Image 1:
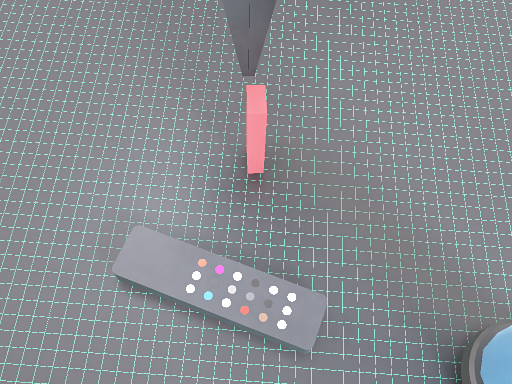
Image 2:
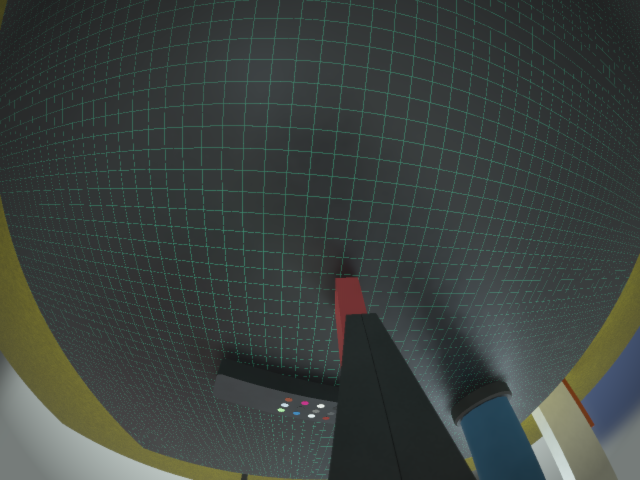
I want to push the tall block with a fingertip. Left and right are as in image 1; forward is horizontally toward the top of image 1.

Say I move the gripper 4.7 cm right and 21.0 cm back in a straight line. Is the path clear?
No.
